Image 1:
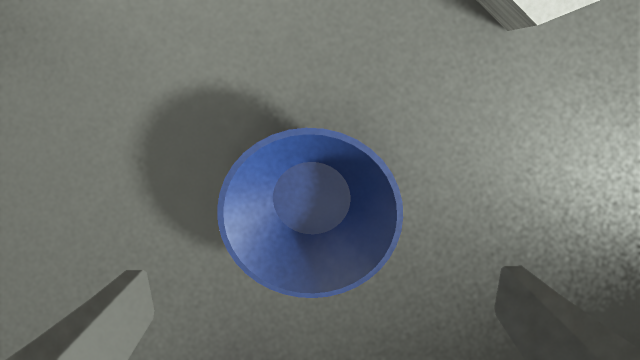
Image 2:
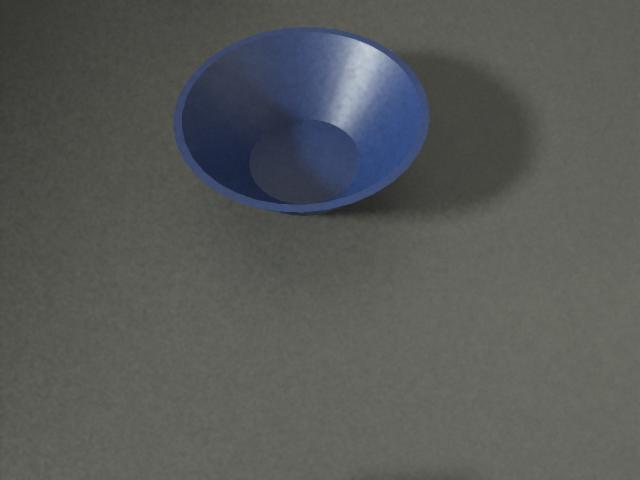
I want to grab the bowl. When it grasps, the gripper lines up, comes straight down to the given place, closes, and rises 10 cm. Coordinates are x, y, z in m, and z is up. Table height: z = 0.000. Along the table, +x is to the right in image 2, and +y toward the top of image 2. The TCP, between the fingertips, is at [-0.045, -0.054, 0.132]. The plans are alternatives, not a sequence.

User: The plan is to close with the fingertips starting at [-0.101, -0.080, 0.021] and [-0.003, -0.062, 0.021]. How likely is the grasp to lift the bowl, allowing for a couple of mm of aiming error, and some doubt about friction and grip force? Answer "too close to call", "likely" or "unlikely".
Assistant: too close to call

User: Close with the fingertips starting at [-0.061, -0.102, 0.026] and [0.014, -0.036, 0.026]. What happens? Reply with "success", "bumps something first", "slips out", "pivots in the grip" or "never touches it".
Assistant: slips out

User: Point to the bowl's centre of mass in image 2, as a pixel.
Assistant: [303, 141]

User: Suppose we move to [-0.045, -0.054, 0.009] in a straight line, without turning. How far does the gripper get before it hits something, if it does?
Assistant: About 0.096 m

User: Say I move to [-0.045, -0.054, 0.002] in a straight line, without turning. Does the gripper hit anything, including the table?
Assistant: Yes
